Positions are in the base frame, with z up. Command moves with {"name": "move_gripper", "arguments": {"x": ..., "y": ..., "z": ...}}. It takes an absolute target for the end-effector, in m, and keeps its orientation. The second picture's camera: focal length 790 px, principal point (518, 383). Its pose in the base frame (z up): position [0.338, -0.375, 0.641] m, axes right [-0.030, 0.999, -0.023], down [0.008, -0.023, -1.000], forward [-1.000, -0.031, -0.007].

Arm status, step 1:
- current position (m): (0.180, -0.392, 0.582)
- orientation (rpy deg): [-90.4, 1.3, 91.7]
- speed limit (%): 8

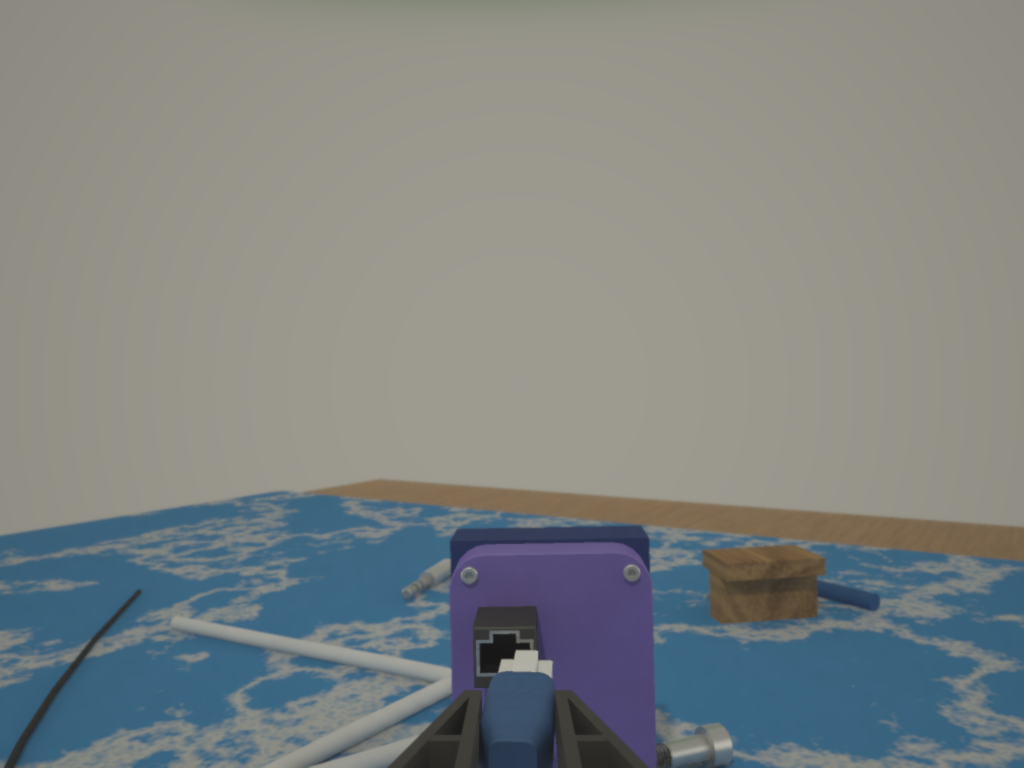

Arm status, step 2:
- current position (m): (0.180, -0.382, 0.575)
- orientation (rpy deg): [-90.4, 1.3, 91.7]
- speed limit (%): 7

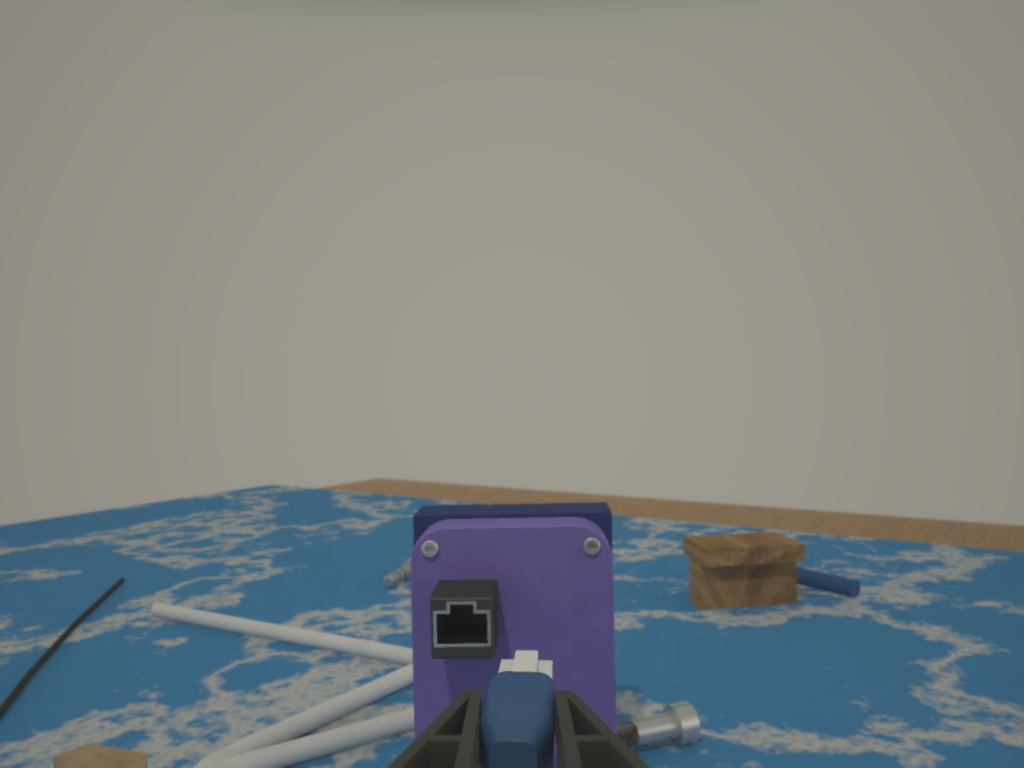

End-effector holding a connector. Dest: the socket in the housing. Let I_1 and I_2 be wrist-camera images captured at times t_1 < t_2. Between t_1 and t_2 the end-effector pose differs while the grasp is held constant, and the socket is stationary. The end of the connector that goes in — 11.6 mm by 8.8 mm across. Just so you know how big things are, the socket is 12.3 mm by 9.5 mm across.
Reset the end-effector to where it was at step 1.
{"name": "move_gripper", "arguments": {"x": 0.180, "y": -0.392, "z": 0.582}}

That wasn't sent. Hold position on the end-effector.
{"name": "move_gripper", "arguments": {"x": 0.180, "y": -0.382, "z": 0.575}}
